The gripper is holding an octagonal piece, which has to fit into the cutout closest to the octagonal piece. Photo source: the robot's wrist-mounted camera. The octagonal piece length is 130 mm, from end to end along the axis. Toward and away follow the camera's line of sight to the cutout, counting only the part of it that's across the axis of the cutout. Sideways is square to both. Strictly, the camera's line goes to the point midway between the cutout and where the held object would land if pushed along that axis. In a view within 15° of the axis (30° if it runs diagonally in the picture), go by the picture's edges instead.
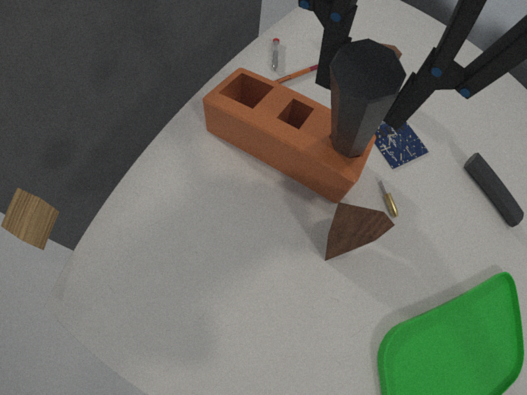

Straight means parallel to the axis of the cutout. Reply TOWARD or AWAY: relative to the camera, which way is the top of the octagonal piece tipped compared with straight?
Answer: TOWARD
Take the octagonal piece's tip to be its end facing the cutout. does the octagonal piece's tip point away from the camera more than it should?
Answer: yes
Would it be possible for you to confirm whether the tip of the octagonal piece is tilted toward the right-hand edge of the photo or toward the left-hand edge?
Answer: It is tilted toward the right-hand edge.
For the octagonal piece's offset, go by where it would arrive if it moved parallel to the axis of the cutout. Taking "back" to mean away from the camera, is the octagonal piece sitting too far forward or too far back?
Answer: too far forward
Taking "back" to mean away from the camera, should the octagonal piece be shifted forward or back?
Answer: back
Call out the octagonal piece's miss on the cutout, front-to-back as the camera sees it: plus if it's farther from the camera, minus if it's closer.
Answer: -5 mm
